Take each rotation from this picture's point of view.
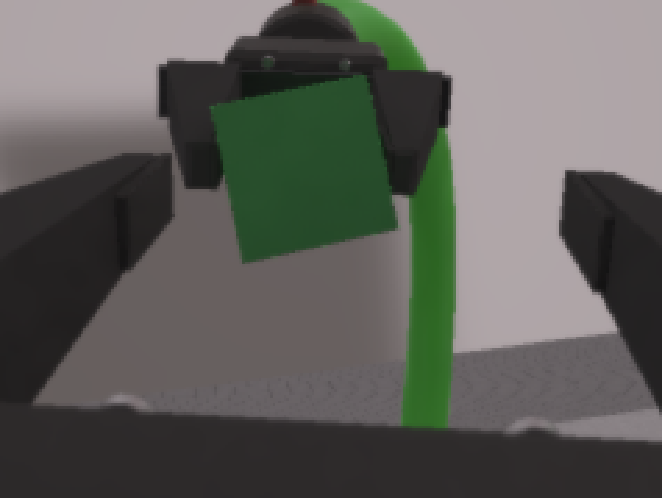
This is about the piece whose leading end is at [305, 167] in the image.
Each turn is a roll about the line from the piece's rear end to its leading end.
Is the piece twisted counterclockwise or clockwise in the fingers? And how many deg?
counterclockwise, 14°
